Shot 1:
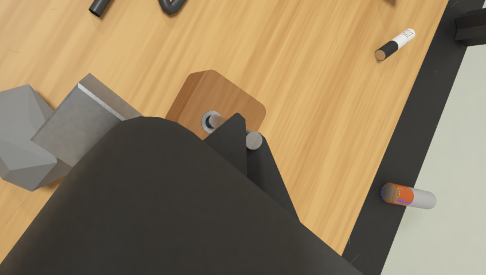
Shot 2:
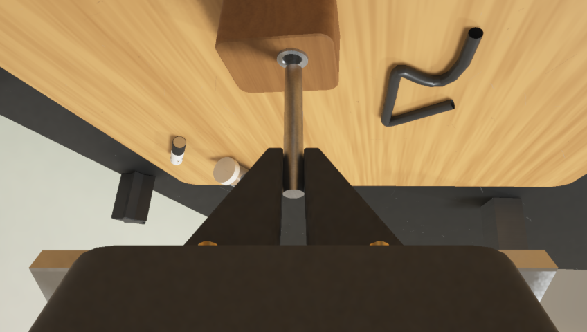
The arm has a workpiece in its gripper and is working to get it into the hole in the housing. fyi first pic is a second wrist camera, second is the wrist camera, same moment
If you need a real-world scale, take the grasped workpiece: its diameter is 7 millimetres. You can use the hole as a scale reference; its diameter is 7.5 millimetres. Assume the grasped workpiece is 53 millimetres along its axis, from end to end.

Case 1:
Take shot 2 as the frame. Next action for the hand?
Swing the workpiece's rear end 3 deg left and 9 deg away from the camera, pivoting on its tip. Move the workpiece 0.7 mm left and 0.8 mm towards the camera. Then push it straight in.
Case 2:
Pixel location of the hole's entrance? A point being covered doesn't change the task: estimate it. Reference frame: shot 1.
x=212, y=122
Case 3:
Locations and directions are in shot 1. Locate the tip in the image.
x=215, y=120
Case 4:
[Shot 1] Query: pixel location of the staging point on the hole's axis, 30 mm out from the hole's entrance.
x=238, y=126
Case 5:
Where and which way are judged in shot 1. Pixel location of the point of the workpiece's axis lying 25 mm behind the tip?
x=230, y=128
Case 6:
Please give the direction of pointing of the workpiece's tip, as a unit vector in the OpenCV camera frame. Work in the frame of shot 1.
[-0.36, -0.19, 0.91]
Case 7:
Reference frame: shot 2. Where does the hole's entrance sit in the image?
x=292, y=60
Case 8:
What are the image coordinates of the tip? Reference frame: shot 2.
x=293, y=70
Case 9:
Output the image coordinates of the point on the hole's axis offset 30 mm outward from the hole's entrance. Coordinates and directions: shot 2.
x=286, y=129
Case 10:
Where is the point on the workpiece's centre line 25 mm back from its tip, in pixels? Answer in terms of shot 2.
x=293, y=122
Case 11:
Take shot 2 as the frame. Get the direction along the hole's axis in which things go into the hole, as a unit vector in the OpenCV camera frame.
[0.07, -0.94, 0.33]
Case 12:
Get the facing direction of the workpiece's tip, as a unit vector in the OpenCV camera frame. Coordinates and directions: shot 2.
[0.00, -0.88, 0.47]
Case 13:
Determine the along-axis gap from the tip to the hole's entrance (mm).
3.9
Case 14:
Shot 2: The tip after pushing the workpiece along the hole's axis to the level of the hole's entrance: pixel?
x=294, y=61
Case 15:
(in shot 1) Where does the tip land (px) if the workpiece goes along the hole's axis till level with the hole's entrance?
x=212, y=120
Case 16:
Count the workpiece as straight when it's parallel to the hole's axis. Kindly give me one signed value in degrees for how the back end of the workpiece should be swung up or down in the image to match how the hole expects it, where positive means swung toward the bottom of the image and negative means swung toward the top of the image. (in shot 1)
-5°
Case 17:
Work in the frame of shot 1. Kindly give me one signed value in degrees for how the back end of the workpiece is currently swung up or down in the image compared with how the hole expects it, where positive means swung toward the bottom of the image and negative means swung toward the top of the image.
+5°
